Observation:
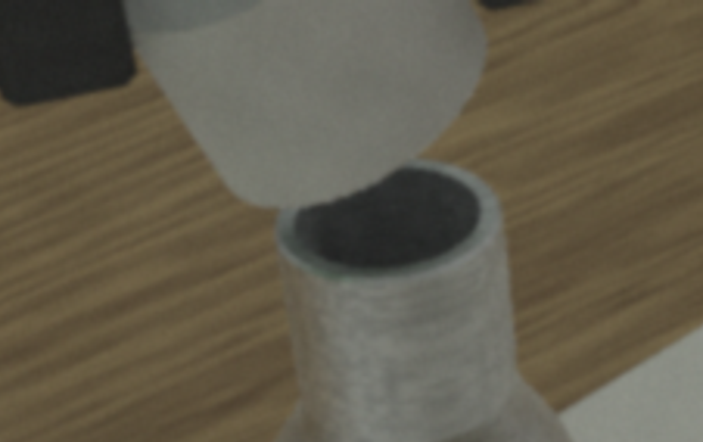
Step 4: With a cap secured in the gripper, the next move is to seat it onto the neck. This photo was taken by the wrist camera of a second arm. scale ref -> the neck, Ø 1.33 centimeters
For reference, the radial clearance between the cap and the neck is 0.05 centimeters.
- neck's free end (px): (387, 216)
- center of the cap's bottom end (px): (353, 105)
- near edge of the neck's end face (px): (396, 279)
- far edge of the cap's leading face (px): (341, 27)
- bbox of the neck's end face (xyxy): [273, 156, 502, 280]
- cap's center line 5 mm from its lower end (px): (310, 33)
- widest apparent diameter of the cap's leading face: 300 px
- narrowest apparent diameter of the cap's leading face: 154 px
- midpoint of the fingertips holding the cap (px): (298, 24)
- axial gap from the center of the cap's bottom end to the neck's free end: 6.5 mm
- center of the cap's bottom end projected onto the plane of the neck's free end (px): (367, 208)
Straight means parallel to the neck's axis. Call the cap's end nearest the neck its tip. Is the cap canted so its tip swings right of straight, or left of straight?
Right
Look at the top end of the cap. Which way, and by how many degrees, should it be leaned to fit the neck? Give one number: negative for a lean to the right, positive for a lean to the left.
-22°
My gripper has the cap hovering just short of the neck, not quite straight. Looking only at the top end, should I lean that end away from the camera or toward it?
Away from the camera.
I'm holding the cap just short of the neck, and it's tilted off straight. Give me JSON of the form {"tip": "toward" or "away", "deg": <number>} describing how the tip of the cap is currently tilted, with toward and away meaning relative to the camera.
{"tip": "away", "deg": 3}
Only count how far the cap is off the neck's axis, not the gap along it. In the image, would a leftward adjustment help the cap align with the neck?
No
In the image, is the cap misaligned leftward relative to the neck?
Yes
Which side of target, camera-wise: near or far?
Far.
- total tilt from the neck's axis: 22 degrees
